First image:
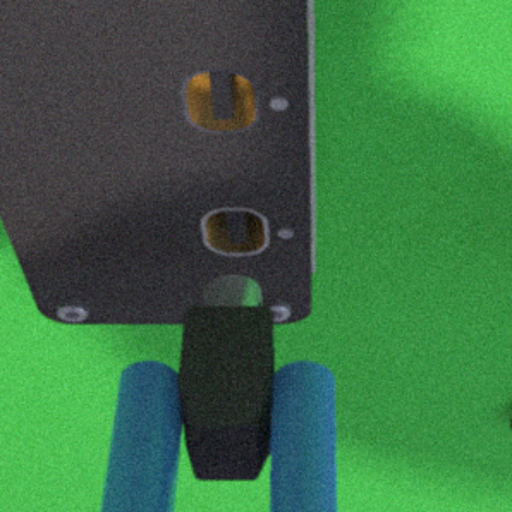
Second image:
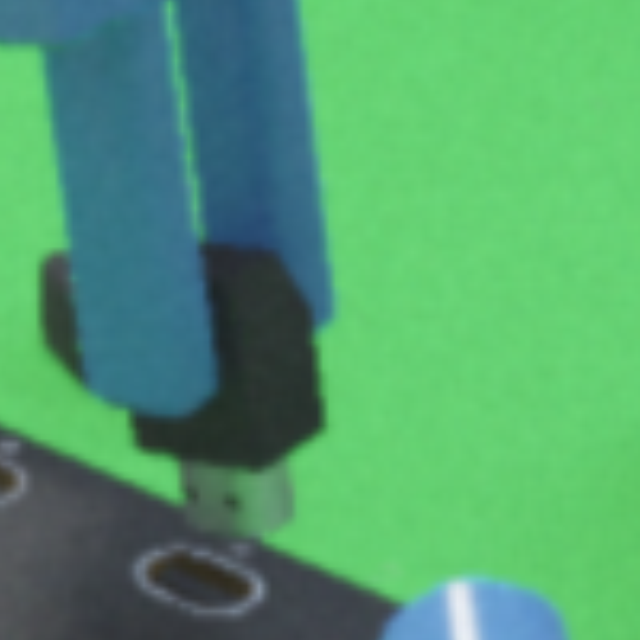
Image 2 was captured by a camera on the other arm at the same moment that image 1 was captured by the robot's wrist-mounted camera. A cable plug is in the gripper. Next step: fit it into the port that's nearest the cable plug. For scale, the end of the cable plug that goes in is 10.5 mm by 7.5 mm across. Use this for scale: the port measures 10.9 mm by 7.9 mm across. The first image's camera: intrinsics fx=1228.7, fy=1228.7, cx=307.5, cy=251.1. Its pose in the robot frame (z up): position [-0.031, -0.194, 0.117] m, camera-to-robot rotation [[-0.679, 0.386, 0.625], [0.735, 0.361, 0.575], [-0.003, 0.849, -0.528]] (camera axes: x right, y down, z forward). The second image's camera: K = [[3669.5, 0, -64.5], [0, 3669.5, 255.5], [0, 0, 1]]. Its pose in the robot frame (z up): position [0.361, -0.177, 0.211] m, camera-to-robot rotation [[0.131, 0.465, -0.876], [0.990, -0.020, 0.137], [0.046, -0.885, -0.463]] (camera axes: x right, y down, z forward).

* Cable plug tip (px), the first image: (233, 301)
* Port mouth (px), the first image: (235, 232)
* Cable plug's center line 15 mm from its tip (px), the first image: (228, 387)
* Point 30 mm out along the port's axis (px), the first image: (227, 437)
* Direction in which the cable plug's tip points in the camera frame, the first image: [0.00, -0.69, 0.72]
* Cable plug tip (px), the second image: (240, 519)
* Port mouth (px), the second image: (199, 581)
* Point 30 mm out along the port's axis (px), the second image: (225, 298)
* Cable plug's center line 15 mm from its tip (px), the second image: (220, 366)
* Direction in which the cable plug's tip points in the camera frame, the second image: [0.15, 0.94, 0.31]
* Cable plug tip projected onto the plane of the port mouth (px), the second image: (232, 597)
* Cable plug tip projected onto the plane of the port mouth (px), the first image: (236, 247)
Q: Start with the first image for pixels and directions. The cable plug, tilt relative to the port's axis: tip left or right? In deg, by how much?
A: 1° right
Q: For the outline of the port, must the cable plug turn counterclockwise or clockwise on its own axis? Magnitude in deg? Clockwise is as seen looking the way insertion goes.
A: 1° counterclockwise
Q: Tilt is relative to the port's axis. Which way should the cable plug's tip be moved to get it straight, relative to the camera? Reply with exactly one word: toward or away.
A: toward
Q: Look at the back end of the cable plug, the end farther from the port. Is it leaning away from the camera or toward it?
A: Toward it
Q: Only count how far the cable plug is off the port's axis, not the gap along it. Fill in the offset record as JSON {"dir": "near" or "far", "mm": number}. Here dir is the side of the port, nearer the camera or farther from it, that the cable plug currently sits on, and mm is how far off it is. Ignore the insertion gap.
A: {"dir": "far", "mm": 4}
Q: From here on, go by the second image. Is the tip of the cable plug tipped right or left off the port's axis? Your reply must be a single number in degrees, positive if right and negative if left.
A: 12
